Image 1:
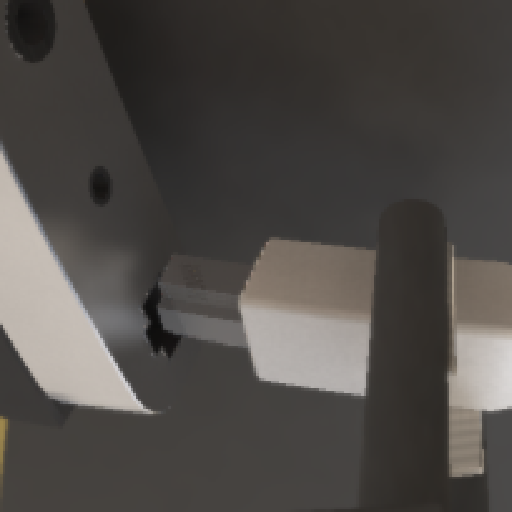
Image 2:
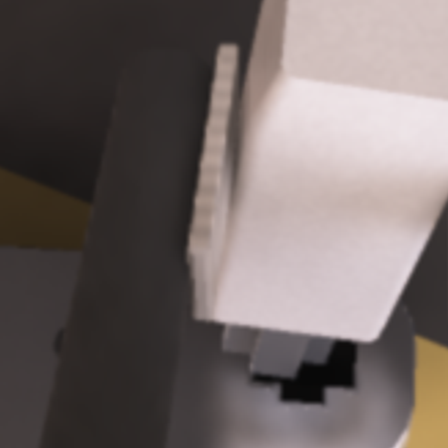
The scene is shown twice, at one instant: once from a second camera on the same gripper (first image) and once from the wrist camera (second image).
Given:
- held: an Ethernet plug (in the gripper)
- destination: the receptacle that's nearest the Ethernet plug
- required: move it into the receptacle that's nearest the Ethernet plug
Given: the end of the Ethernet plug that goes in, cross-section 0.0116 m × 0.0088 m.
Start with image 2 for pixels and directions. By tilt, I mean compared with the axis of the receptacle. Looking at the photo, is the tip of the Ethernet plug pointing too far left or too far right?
It's pointing too far left.
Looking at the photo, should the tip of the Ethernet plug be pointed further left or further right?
It should be pointed further right.
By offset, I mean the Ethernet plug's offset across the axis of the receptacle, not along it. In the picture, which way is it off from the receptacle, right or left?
left
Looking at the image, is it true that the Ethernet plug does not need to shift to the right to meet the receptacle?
No
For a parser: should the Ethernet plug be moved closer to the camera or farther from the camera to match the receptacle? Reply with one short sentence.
It should be moved closer to the camera.
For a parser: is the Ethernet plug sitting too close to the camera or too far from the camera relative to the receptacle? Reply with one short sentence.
It is too far from the camera.
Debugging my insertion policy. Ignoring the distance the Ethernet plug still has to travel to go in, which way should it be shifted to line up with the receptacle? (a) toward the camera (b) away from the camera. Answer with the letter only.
a
